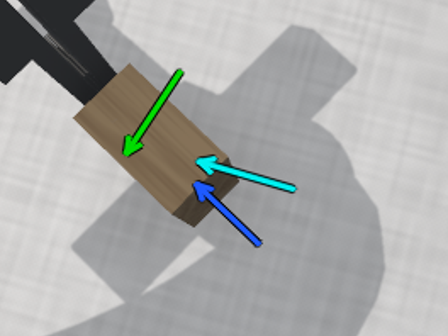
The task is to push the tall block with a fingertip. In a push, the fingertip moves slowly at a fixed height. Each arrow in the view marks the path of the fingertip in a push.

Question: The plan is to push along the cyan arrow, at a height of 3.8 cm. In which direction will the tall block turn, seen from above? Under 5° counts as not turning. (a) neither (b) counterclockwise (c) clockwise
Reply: a

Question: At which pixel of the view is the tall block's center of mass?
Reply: (165, 153)
